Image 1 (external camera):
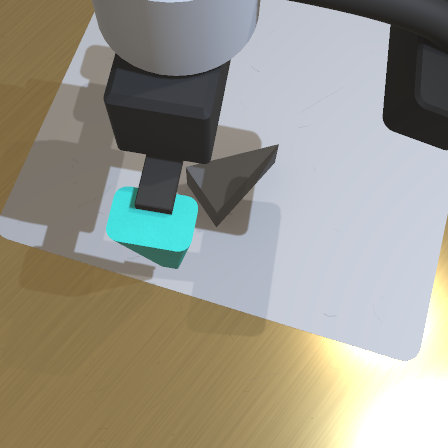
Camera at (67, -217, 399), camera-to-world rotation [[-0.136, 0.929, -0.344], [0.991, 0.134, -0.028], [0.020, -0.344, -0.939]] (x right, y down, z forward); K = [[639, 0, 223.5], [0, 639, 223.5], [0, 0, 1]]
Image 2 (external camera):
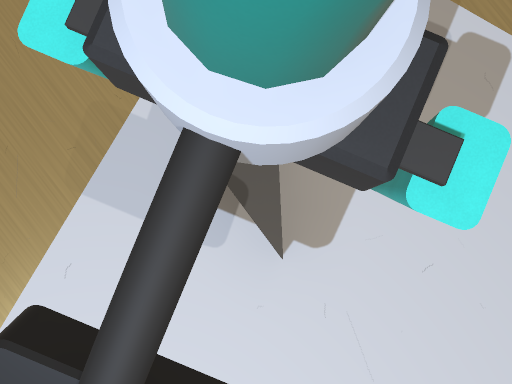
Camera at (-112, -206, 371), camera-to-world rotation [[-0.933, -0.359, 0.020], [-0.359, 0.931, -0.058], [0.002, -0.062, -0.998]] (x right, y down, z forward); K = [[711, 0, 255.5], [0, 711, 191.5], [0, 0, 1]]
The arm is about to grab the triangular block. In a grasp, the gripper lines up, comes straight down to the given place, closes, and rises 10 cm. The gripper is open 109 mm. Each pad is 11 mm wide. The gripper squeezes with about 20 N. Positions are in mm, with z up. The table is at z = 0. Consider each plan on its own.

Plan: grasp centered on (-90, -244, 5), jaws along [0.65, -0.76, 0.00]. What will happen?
A finger hits the triangular block on the way in.

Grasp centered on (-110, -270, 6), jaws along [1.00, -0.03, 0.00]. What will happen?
The fingers miss it, and close on air.

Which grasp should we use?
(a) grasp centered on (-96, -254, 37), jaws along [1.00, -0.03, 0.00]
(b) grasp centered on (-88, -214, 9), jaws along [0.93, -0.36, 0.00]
(b)
